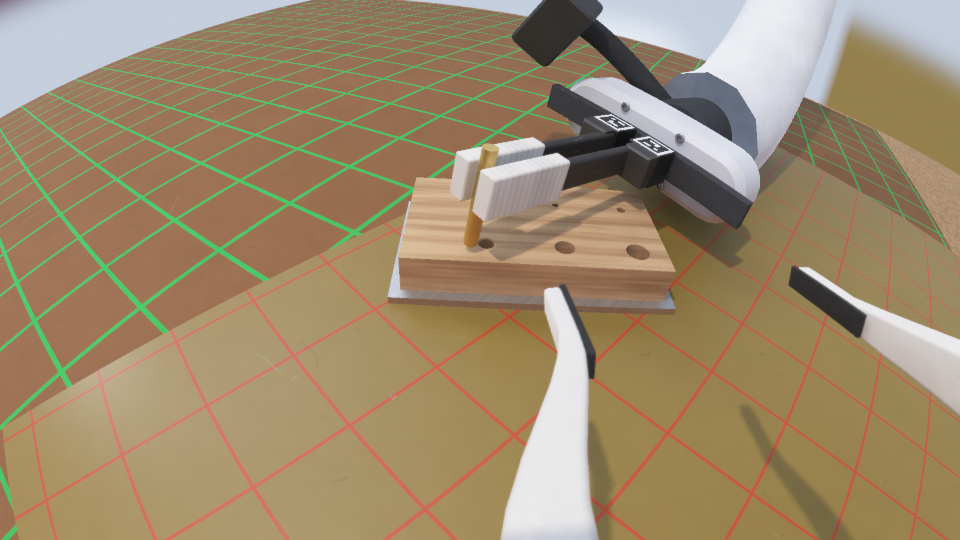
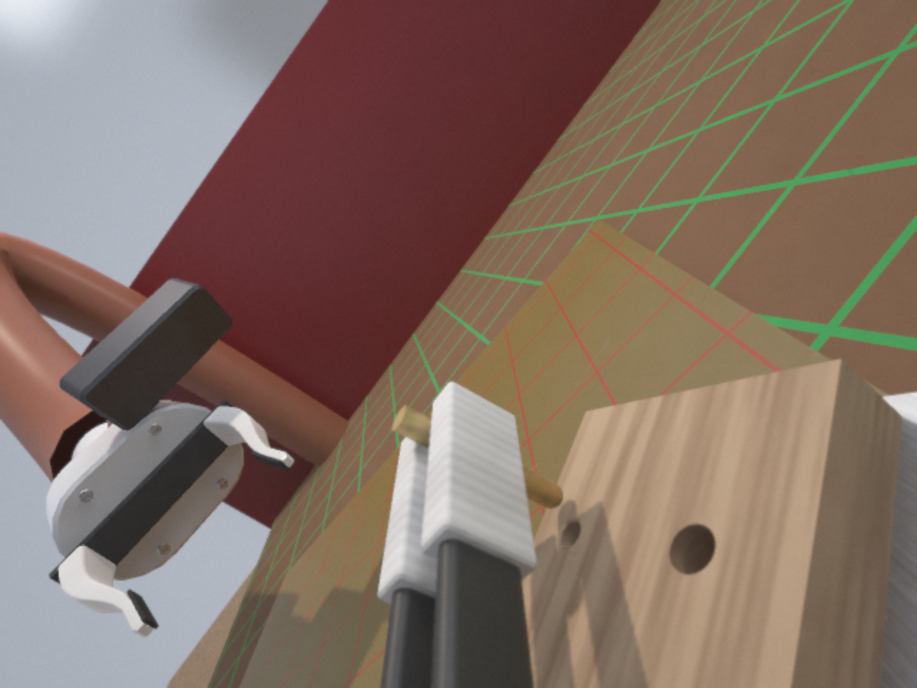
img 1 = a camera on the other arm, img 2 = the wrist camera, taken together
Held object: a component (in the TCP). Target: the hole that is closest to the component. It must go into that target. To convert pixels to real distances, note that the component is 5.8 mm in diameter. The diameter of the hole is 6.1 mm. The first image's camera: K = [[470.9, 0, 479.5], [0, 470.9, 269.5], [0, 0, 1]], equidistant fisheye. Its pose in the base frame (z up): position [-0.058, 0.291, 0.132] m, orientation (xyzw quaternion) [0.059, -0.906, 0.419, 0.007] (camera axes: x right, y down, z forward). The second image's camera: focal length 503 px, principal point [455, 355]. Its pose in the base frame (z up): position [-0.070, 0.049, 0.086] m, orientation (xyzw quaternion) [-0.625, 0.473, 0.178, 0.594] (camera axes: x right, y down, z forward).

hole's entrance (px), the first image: [486, 243]
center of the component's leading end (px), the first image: [469, 245]
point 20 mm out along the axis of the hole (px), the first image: [490, 200]
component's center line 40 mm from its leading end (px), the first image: [489, 153]
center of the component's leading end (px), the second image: [560, 500]
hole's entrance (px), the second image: [569, 533]
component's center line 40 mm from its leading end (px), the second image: [408, 422]
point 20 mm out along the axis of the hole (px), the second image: [497, 485]
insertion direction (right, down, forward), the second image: [0.79, 0.57, 0.23]
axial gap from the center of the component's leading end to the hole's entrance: 1.9 mm
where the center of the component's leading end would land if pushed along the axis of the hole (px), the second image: [566, 504]
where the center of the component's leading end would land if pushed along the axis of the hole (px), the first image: [469, 249]
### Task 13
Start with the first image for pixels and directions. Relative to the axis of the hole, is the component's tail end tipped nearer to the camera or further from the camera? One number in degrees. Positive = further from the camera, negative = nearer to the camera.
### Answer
0
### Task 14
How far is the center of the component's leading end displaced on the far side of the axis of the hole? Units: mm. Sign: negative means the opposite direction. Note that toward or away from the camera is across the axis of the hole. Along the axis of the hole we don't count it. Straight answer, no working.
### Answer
-5.0
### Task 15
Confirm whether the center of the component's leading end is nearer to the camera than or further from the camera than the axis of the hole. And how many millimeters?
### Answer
nearer, 5.0 mm
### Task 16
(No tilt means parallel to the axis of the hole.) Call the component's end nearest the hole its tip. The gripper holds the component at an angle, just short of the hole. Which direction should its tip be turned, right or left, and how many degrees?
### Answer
Right, 7 degrees
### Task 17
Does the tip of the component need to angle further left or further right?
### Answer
Further right
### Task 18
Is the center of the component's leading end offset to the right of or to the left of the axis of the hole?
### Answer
left
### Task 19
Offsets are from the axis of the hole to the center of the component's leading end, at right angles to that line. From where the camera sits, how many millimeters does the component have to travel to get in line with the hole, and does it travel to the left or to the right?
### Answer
6.5 mm, to the right
